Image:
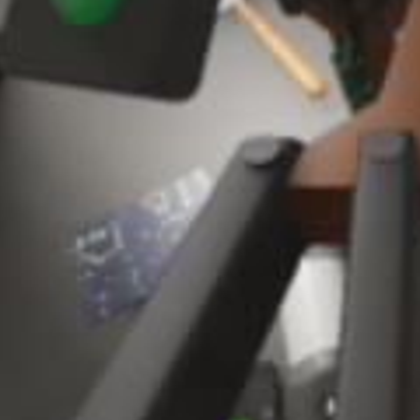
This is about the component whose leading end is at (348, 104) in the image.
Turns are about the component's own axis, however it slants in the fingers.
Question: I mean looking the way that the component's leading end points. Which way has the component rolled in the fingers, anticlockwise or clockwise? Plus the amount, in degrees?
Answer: clockwise, 7.0°

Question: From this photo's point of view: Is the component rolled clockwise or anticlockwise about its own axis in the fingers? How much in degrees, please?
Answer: anticlockwise, 7.0°
